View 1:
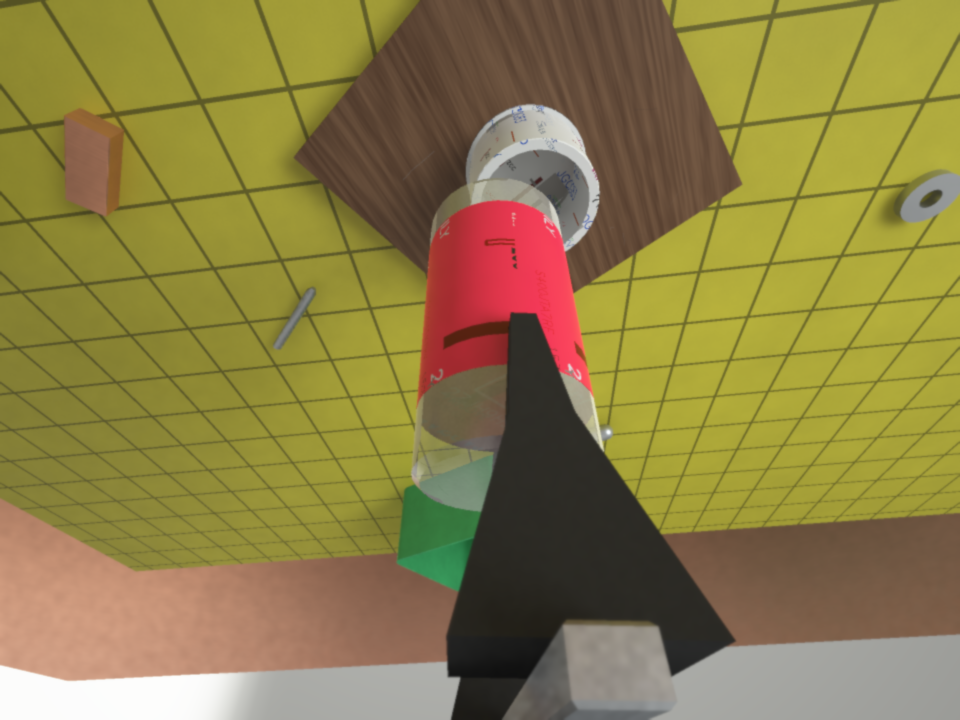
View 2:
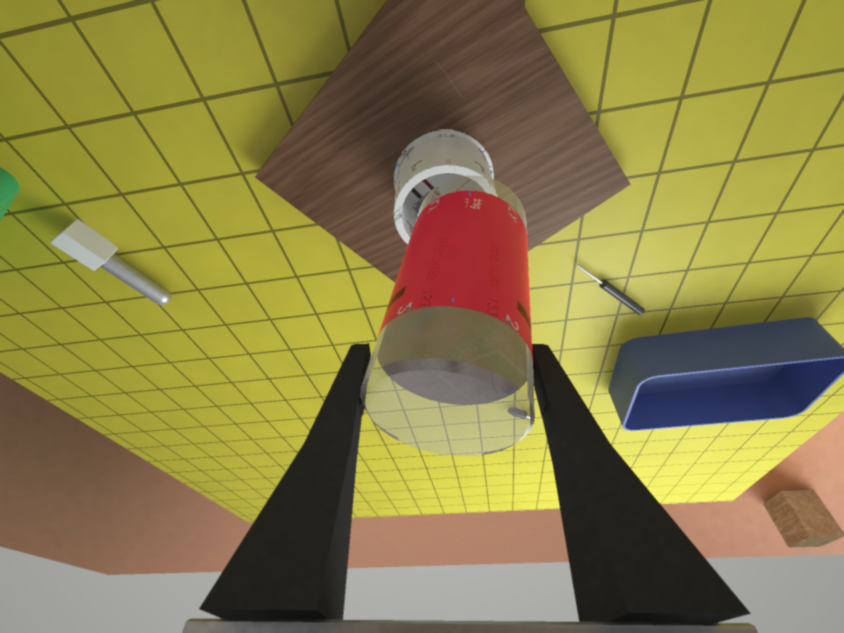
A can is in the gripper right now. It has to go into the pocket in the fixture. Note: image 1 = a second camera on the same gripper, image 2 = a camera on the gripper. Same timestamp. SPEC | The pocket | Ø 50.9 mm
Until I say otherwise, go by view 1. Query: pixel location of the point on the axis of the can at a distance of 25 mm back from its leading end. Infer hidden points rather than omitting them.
(497, 279)
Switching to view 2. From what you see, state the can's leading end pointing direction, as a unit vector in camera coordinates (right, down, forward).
[0.17, -0.71, 0.68]
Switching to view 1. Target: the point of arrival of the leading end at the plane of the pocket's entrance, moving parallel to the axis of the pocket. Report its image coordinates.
(490, 187)
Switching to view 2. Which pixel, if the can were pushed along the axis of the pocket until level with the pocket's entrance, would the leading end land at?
(463, 180)
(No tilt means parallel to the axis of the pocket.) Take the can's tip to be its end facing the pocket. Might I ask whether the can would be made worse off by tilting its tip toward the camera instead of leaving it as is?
No
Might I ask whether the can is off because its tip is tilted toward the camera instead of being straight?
No
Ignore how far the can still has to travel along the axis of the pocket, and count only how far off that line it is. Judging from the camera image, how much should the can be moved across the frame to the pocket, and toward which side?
11.8 mm toward the left
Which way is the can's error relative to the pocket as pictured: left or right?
Right
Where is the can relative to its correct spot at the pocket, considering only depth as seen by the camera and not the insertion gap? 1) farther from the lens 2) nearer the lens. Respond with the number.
2
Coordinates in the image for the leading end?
(470, 224)
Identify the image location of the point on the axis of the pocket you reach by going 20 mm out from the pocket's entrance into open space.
(447, 236)
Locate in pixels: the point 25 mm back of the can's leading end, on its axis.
(466, 258)
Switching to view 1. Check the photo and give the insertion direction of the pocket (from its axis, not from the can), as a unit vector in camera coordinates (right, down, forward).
[-0.02, -0.70, 0.71]
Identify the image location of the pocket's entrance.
(534, 206)
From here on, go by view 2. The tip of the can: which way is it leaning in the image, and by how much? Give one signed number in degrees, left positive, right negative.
-9°
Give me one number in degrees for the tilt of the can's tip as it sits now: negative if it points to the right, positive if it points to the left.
-9°
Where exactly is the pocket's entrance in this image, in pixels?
(446, 216)
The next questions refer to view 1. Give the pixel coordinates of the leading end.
(494, 233)
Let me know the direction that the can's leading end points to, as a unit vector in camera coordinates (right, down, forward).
[-0.01, -0.81, 0.59]
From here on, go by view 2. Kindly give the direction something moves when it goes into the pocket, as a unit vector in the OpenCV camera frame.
[0.01, -0.72, 0.69]
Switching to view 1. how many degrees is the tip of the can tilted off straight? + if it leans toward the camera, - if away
+9°
